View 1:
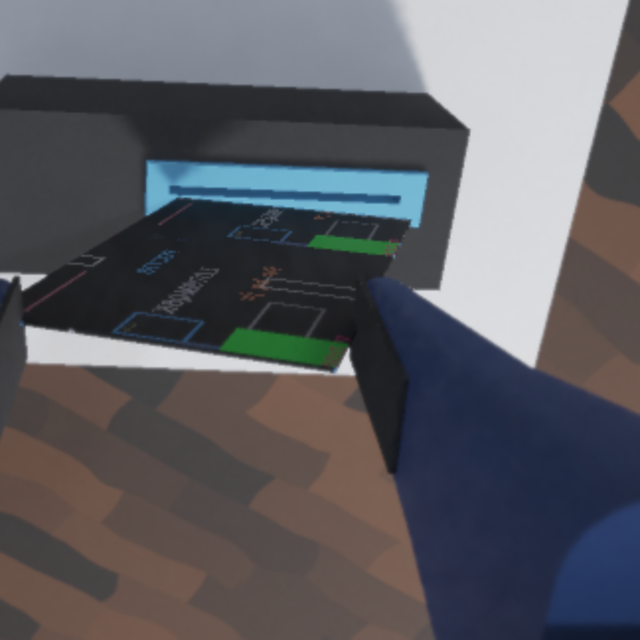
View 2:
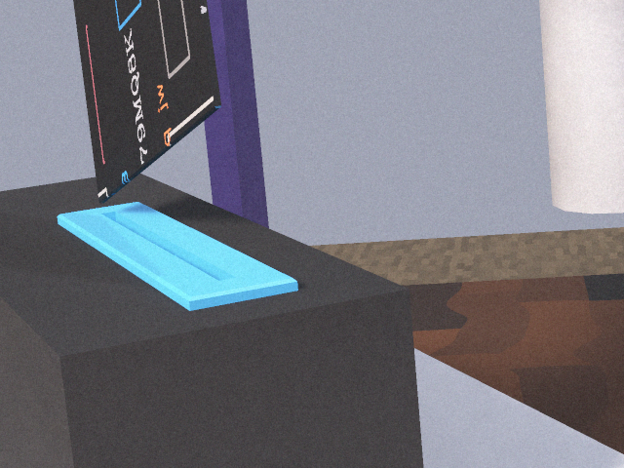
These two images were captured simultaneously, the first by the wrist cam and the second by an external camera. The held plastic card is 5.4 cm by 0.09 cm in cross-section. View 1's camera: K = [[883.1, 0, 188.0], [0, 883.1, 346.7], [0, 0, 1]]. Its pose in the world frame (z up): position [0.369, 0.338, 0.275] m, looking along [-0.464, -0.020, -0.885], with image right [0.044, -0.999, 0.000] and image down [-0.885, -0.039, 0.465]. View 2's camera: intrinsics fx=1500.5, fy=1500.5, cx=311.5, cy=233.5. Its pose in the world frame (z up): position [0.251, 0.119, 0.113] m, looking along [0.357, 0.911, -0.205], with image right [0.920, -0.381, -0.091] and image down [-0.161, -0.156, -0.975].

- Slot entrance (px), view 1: [285, 195]
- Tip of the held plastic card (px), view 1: [290, 209]
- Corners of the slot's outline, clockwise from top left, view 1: [169, 185], [400, 195], [399, 204], [169, 194]
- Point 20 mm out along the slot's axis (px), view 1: [294, 223]
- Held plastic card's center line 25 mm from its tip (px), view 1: [261, 236]
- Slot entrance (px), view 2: [160, 241]
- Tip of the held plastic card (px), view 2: [153, 161]
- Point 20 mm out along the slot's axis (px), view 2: [143, 95]
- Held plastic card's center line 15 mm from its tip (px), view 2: [138, 53]
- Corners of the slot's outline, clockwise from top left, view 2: [101, 213], [115, 211], [236, 277], [218, 280]
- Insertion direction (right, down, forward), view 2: [0.09, 0.97, 0.20]
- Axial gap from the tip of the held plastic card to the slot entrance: 11 mm
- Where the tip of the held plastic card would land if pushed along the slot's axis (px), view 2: [162, 241]
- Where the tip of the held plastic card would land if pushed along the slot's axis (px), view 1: [285, 194]

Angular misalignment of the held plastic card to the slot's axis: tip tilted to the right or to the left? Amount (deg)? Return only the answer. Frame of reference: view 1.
17° right

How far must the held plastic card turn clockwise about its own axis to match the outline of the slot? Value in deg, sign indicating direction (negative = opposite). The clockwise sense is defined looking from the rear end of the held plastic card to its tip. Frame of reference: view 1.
3

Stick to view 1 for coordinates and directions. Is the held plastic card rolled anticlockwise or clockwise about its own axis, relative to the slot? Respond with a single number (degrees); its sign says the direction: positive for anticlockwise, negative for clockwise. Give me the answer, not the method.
3

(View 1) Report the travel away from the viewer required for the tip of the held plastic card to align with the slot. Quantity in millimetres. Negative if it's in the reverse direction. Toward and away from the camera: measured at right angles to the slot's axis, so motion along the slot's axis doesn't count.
0

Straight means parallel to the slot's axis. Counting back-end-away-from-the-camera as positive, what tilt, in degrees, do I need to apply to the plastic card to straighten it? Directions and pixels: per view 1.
12 degrees

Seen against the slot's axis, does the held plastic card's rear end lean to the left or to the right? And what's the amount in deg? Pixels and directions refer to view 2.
1° left
